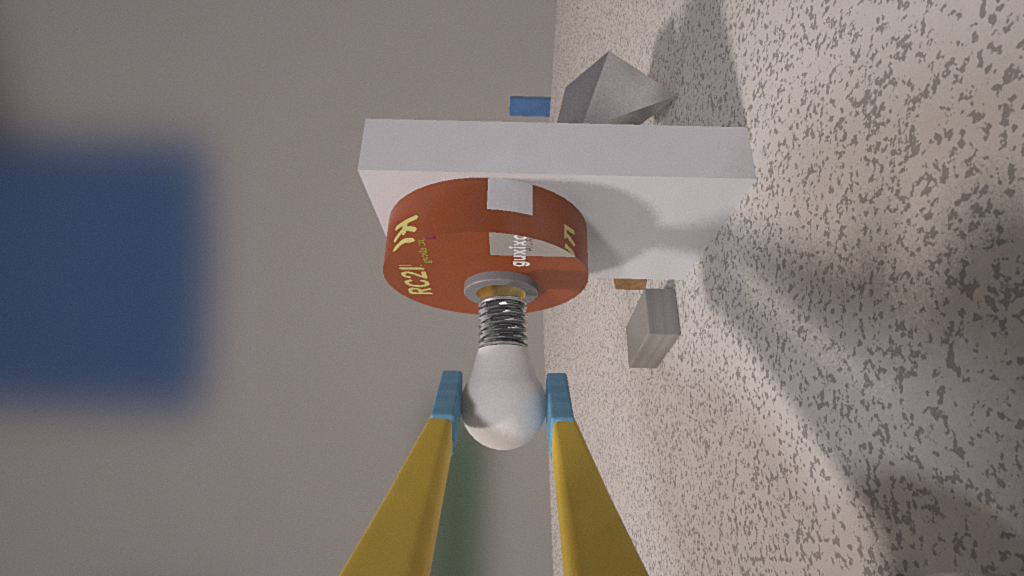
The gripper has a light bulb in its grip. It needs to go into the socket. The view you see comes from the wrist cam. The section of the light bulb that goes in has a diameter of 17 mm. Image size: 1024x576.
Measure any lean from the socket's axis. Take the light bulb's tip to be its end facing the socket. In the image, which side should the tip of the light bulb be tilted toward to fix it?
Right

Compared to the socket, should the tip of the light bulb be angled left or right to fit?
Right.

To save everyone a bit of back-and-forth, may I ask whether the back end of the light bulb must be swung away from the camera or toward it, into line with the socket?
Toward

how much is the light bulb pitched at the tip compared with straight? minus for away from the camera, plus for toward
+3°

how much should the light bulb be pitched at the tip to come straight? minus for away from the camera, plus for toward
-3°

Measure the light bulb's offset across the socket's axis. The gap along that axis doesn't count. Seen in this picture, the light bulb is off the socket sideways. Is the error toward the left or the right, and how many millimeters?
Toward the right, 1 mm

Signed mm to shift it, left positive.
1 mm

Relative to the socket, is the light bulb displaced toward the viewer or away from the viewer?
Toward the viewer

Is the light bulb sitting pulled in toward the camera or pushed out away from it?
Pulled in toward the camera, 8 mm.

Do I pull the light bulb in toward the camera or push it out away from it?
Push it out away from the camera, 8 mm.
